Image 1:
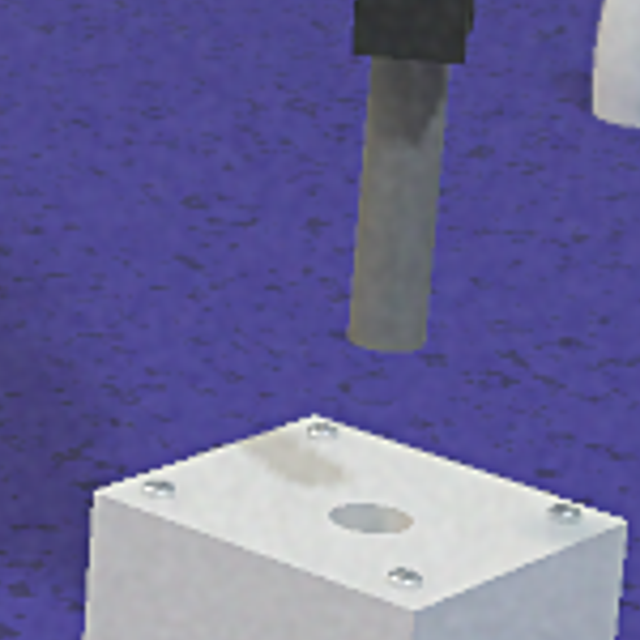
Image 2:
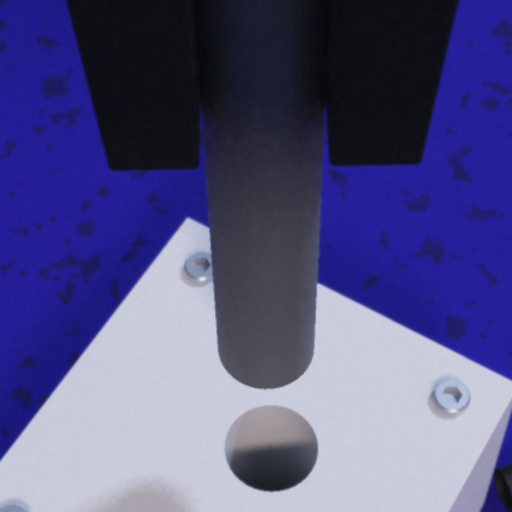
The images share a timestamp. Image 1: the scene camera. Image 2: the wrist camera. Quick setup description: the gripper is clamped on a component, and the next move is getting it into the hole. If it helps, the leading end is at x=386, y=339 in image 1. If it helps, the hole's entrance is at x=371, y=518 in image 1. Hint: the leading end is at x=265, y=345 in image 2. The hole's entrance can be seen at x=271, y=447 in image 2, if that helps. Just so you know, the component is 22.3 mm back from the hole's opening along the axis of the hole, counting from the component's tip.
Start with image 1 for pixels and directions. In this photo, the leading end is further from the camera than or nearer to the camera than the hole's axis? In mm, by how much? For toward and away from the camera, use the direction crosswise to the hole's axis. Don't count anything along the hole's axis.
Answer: further, 0.4 mm
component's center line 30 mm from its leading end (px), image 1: x=408, y=92
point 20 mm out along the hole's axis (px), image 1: x=385, y=359
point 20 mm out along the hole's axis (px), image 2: x=270, y=356
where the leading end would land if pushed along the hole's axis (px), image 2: x=267, y=448
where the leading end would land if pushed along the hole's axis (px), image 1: x=370, y=517
